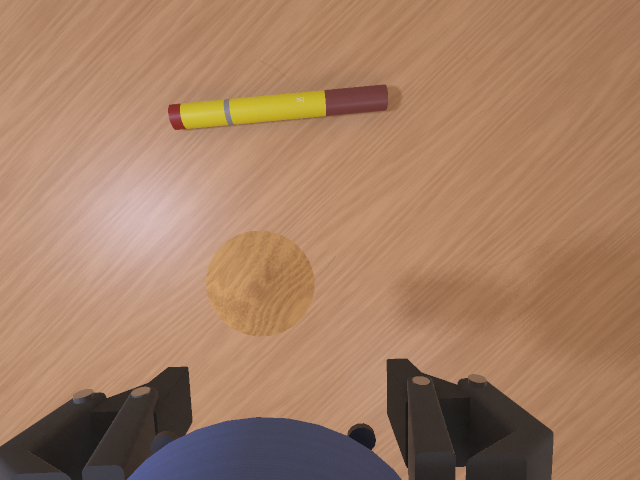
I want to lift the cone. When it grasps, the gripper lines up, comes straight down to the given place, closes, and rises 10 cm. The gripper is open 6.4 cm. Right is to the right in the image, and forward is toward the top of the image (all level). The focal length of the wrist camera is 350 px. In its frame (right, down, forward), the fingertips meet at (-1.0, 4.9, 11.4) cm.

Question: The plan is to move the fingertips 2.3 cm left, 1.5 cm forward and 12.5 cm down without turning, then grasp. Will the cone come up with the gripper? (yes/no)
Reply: no

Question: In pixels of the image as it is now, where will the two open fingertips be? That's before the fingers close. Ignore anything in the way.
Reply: (220, 271) and (315, 267)

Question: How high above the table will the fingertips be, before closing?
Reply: 1.5 cm

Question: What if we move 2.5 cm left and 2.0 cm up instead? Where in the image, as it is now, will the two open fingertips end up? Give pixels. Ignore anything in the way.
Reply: (71, 437) and (310, 427)

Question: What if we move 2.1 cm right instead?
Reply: (255, 394) and (451, 386)
